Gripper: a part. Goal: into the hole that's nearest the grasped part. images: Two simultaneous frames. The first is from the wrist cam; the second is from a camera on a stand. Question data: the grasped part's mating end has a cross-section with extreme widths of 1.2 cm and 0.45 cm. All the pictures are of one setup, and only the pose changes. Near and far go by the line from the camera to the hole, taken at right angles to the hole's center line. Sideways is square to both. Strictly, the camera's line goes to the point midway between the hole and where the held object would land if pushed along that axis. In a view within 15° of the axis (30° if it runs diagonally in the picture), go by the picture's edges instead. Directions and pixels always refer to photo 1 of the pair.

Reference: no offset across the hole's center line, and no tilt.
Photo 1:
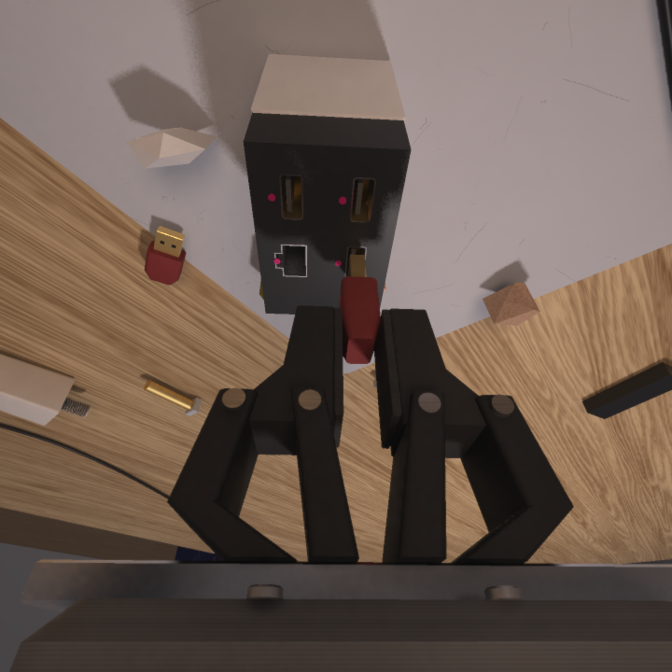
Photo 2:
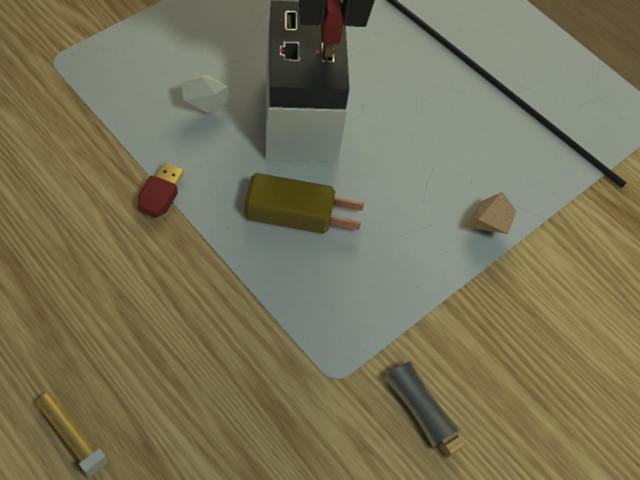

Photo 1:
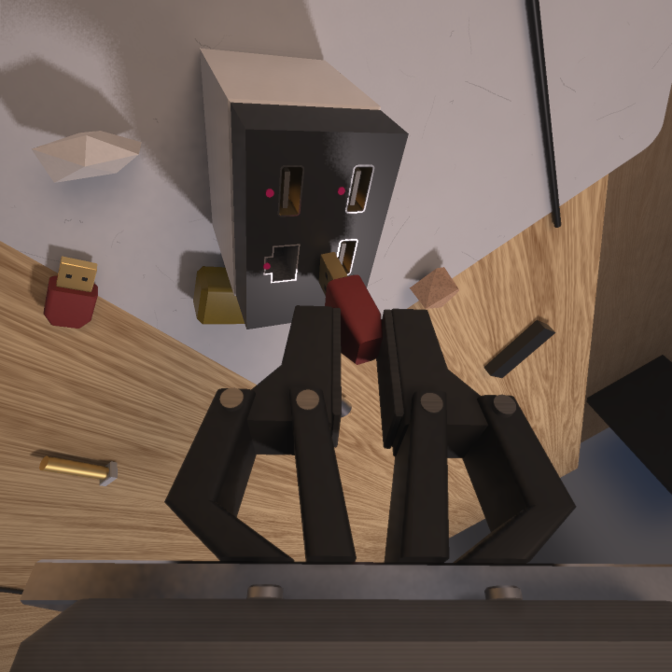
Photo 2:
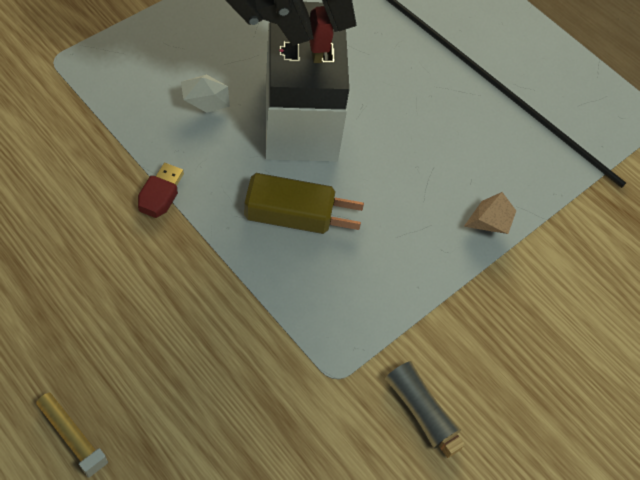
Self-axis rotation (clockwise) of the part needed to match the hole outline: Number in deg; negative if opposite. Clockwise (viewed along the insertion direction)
+7

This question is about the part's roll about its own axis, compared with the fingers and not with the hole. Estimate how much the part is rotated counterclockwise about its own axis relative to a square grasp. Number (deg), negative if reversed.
-2

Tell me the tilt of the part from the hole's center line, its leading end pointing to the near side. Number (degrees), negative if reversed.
+7

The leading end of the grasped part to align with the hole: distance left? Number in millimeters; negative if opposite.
-6
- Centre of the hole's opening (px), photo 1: [345, 258]
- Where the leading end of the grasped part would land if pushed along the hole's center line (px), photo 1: [325, 265]
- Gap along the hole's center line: 1 mm
